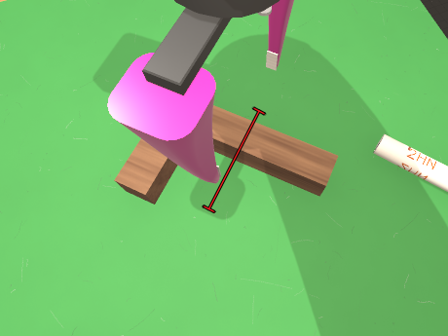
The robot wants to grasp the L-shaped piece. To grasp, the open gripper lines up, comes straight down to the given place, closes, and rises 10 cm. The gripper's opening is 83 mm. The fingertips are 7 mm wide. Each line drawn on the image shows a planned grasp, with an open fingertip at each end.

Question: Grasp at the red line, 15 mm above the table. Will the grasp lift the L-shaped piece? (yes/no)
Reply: yes
